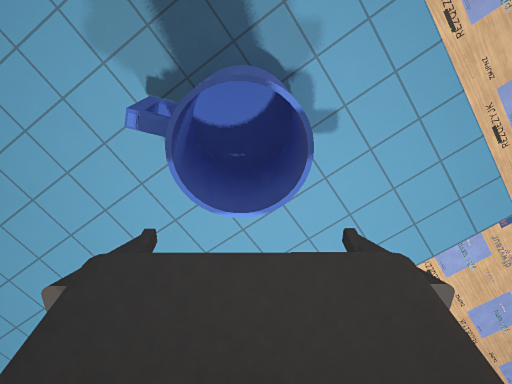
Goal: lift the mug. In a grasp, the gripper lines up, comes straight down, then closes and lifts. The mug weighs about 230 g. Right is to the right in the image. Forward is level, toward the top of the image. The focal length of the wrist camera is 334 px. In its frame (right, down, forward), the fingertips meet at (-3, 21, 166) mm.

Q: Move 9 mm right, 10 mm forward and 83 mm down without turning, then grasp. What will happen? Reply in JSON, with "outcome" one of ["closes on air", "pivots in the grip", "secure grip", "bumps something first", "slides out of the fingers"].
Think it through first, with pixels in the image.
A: Open fingertips: (198, 162) and (327, 162)
Their height above the table: 48 mm
Way in: a finger hits the mug at (180, 186).
Answer: {"outcome": "bumps something first"}

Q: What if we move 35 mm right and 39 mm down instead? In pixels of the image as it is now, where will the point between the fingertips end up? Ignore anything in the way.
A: (308, 200)

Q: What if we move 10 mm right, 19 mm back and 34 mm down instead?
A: (266, 233)

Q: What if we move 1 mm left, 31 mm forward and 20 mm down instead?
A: (248, 162)

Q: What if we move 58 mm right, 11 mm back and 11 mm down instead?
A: (358, 241)
